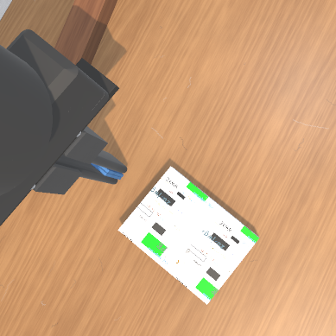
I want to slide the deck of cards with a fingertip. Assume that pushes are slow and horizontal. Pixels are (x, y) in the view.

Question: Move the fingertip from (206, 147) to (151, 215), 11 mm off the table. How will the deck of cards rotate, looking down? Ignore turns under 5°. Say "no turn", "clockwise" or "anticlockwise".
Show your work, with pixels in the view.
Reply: In the view, it goes mostly down.
The center of mass is at (190, 233).
The push's line passes left of the center of mass.
Pushing down, left of the center of mass, turns it counterclockwise.
Answer: anticlockwise
